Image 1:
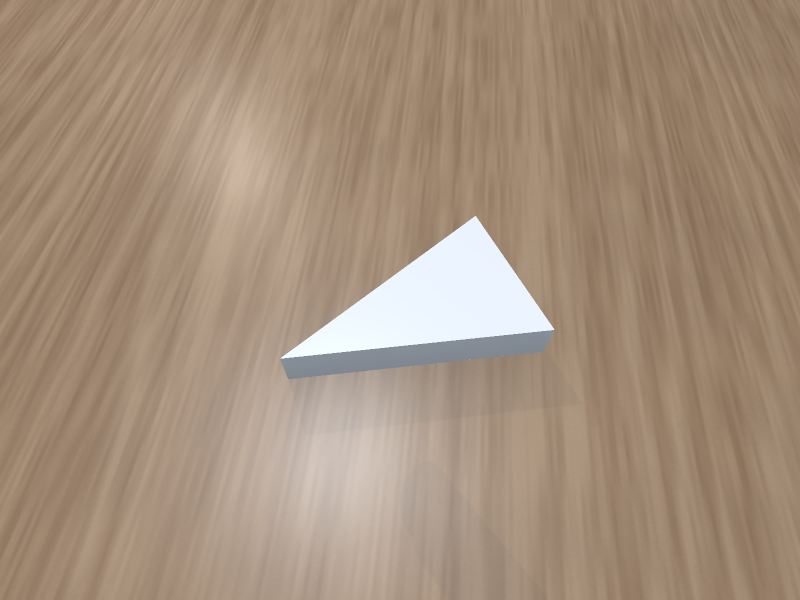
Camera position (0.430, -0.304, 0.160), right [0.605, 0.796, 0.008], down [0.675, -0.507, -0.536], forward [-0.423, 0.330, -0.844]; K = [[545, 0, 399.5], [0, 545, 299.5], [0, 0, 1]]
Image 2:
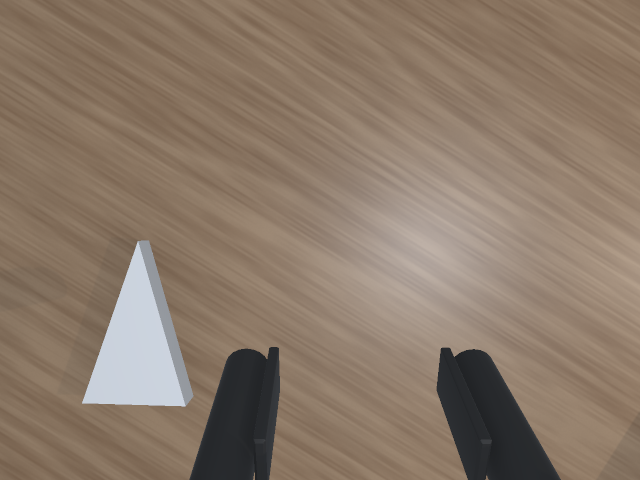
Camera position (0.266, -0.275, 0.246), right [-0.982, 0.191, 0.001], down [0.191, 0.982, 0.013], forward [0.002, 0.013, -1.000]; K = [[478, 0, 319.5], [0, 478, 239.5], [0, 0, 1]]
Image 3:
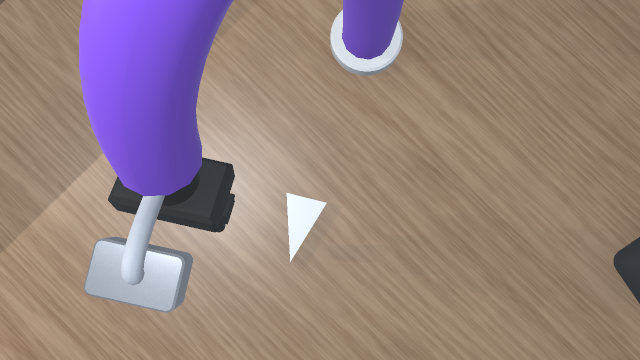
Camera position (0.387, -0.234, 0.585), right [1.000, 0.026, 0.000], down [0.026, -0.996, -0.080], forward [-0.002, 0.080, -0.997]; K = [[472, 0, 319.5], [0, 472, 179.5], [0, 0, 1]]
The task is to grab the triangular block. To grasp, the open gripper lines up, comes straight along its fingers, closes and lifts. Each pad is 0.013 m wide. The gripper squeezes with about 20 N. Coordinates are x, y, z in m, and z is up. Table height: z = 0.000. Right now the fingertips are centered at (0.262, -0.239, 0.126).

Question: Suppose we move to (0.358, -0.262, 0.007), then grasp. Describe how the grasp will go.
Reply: It's held firmly, and lifts cleanly.

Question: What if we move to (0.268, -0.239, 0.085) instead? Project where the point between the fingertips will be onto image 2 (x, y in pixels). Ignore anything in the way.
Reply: (332, 337)

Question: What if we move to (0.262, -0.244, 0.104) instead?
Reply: (350, 333)
